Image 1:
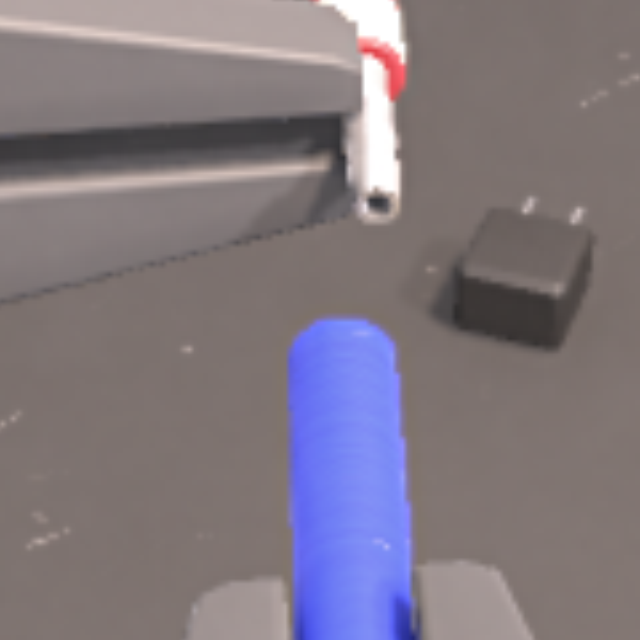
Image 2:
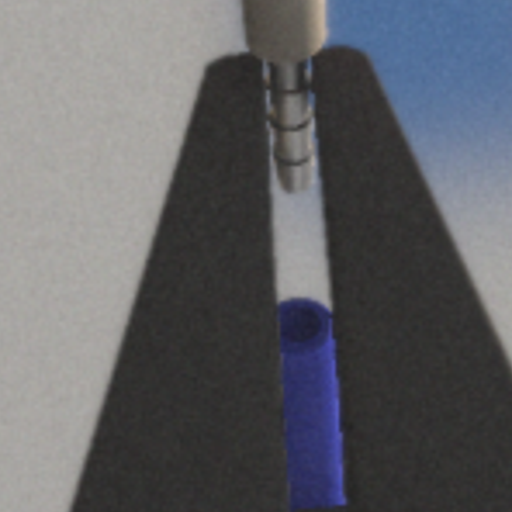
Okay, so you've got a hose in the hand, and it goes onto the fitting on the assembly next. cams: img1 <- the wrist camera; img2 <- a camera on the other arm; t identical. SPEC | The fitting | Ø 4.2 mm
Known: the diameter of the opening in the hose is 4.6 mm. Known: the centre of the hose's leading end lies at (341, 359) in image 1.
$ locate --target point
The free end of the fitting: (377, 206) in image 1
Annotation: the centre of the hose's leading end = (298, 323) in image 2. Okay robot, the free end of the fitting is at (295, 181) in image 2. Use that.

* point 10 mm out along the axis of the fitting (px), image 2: (300, 247)
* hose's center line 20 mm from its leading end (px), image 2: (307, 438)
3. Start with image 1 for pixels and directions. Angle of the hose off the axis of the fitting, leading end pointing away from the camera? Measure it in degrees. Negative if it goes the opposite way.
0.1
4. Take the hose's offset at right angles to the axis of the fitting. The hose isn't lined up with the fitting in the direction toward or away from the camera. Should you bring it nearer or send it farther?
Nearer
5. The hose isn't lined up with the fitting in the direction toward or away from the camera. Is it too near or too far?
Too far
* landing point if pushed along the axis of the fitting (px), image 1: (328, 218)
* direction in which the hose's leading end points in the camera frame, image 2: [-0.01, -0.79, -0.62]
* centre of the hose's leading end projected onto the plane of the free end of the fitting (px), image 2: (289, 211)
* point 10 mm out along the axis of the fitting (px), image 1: (387, 284)
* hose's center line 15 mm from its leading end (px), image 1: (348, 502)
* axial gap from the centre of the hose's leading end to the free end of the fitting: 17 mm
